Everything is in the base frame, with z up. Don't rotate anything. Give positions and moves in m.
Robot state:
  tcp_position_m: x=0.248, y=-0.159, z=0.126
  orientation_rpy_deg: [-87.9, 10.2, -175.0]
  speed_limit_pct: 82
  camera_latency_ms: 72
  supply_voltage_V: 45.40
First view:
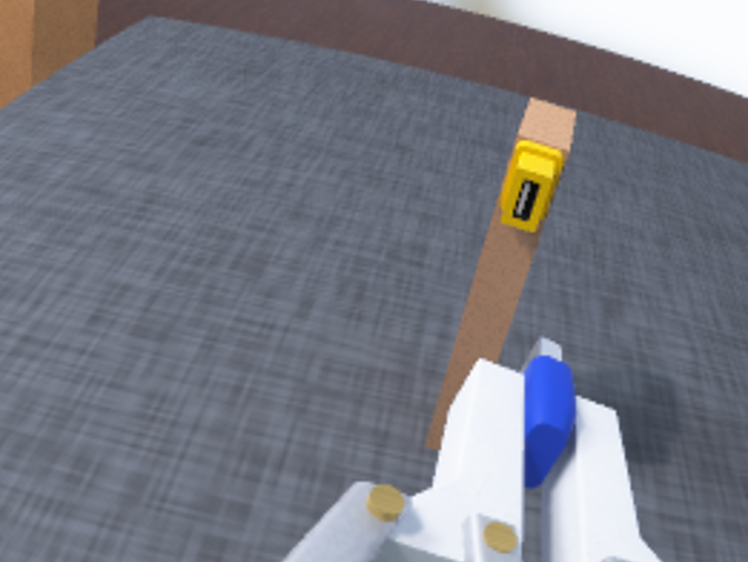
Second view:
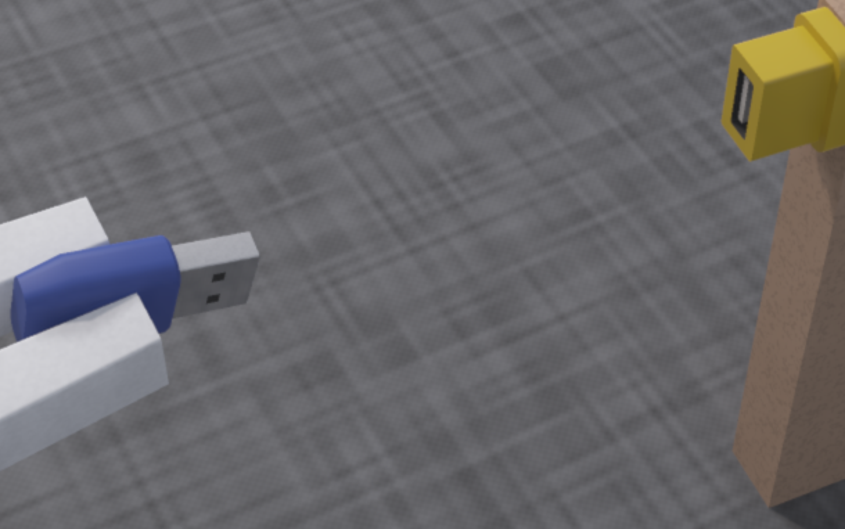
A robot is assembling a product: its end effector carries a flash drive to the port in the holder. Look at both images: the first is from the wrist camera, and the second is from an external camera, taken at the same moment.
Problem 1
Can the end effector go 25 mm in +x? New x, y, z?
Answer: x=0.273, y=-0.159, z=0.126

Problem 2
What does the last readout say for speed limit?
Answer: 82%
